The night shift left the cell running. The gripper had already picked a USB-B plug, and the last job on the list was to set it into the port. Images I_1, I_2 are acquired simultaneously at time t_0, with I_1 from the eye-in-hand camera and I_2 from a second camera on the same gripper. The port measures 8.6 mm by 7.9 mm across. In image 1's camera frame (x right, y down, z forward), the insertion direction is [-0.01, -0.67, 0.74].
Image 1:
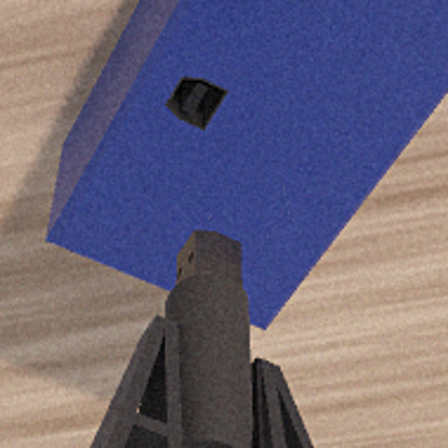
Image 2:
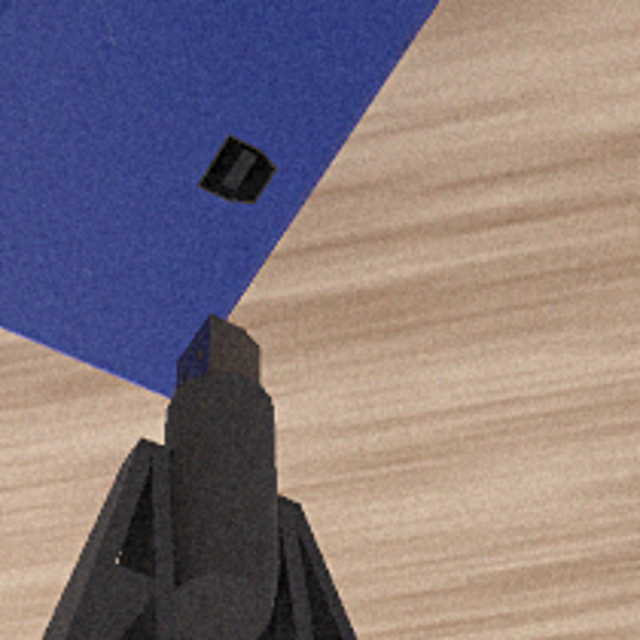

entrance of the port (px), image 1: [195, 100]
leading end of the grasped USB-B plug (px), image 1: [207, 250]
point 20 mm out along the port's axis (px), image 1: [193, 164]
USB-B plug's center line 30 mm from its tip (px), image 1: [206, 393]
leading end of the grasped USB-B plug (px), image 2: [220, 349]
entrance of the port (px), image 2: [239, 173]
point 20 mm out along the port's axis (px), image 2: [240, 252]
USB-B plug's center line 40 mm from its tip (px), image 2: [217, 592]
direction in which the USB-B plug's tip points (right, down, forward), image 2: [0.00, -0.64, 0.77]
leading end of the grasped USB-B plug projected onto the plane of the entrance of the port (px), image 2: [222, 167]
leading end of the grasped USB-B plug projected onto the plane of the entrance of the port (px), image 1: [208, 105]
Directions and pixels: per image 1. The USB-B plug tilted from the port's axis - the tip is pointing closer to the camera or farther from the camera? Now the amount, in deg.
closer, 1°
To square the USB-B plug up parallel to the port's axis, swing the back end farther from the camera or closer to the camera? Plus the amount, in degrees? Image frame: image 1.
closer, 1°
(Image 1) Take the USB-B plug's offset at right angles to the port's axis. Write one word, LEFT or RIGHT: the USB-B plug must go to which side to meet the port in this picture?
LEFT
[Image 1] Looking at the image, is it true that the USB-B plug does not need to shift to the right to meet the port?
Yes
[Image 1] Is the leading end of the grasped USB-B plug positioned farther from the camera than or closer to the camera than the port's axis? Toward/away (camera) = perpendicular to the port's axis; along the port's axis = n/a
farther
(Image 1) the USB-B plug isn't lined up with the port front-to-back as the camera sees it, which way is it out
back, away from the camera
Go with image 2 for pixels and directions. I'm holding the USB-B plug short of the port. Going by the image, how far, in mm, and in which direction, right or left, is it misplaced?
2 mm, left
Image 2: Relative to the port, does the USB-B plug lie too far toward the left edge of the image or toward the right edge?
It lies too far toward the left edge.
